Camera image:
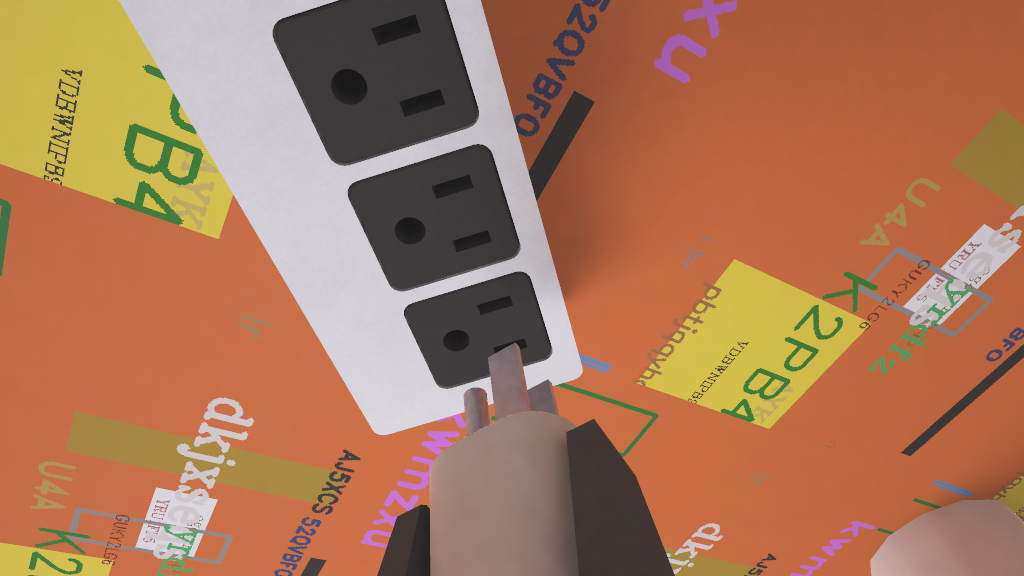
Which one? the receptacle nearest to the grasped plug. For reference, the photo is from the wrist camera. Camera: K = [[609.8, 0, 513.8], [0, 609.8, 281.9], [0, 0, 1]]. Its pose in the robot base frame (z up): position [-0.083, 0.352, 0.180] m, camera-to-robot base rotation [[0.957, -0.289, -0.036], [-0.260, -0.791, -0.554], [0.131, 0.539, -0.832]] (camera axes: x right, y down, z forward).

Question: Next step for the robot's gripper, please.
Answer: Tilt the grasped plug's rear end 4 degrees towards the camera, pivoting on its leading end. Twist it 17 degrees clockwise, as seen from its rear end. Move the grasped plug 0.0022 m left and 0.0010 m away from the camera. Then push it straight in.
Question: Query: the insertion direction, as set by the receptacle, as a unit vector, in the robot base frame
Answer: [0.00, 0.00, -1.00]
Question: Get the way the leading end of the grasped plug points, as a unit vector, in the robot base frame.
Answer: [0.03, 0.06, -1.00]
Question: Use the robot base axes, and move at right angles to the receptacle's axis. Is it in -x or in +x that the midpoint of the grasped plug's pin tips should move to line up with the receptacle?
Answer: -x
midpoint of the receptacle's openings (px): x=481, y=333
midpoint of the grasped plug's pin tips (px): x=499, y=380
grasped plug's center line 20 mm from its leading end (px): x=510, y=463
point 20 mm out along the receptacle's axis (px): x=489, y=394
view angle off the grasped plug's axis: 46 degrees
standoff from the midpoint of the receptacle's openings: 0.0175 m
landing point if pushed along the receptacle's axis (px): x=490, y=328
